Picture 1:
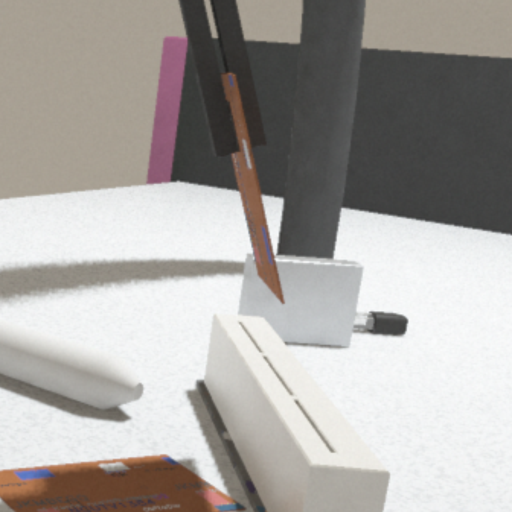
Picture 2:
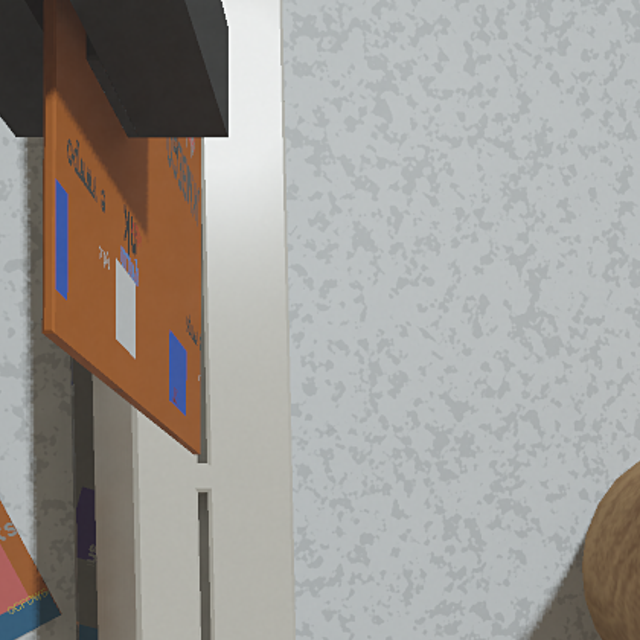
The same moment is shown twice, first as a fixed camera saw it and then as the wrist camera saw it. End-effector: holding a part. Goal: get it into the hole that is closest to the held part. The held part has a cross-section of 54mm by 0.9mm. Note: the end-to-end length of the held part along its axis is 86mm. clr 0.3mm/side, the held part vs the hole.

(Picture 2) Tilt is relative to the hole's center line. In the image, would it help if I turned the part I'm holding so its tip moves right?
No
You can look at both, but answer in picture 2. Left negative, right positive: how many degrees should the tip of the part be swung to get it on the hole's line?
-20°
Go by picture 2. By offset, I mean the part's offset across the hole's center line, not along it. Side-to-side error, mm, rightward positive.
-8.5 mm
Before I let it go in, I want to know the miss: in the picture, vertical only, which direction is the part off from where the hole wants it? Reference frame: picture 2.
Down
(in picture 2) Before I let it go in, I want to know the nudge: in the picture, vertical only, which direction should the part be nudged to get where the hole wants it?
Up
